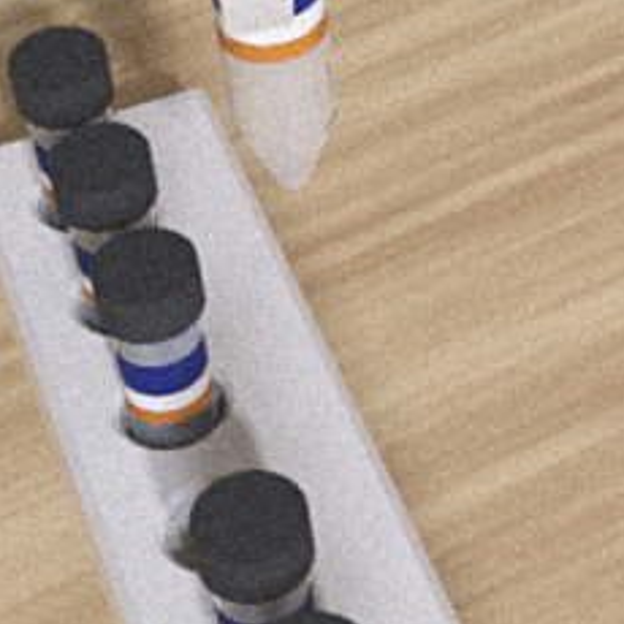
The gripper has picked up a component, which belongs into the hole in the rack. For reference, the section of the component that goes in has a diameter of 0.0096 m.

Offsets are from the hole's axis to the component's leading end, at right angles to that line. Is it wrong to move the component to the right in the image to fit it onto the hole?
Yes

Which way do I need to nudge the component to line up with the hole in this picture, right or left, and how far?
Left, 13 mm

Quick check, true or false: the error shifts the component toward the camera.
True

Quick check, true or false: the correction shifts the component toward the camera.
False
